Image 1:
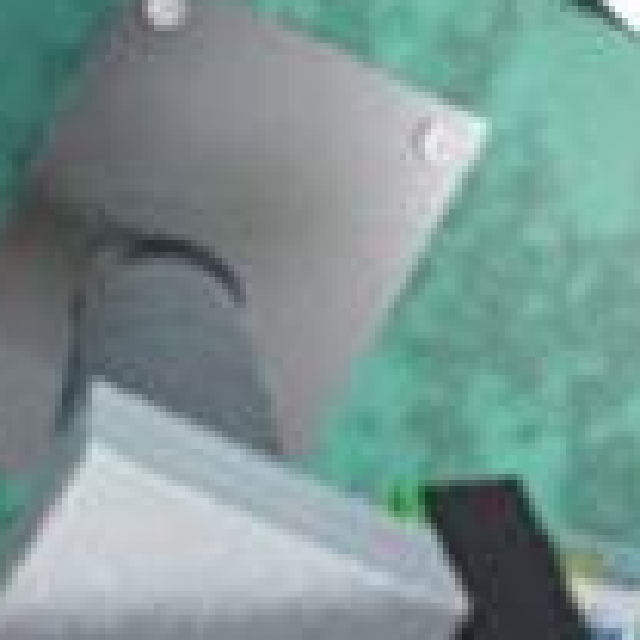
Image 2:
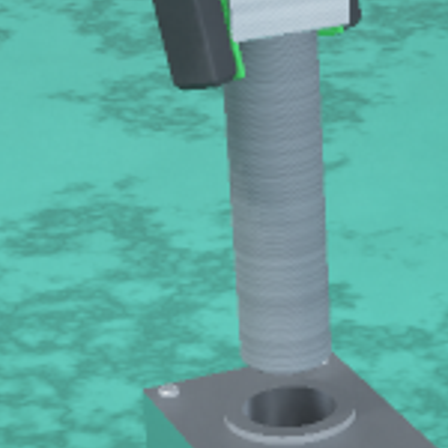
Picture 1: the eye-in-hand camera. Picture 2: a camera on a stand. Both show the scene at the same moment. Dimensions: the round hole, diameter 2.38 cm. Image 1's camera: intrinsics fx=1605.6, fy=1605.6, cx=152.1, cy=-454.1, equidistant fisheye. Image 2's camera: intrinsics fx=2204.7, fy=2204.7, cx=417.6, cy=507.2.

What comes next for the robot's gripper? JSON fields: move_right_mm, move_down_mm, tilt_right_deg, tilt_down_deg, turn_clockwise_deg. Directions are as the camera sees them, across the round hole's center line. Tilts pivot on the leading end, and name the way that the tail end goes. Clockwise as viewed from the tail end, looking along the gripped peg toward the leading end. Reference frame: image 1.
{"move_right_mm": -0.2, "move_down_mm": 0.0, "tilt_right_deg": 0, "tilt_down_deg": 0, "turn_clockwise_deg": 0}
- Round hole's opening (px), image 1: [157, 316]
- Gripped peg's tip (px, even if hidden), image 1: [159, 341]
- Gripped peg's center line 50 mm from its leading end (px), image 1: [166, 460]
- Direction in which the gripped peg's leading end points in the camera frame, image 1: [-0.01, 0.24, 0.97]
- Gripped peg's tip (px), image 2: [286, 356]
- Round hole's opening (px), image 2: [289, 406]
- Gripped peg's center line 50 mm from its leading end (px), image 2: [276, 169]
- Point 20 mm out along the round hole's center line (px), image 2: [285, 335]
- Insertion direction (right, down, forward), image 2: [0.02, 0.87, 0.48]
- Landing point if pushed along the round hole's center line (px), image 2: [289, 407]
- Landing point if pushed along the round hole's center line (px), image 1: [158, 316]
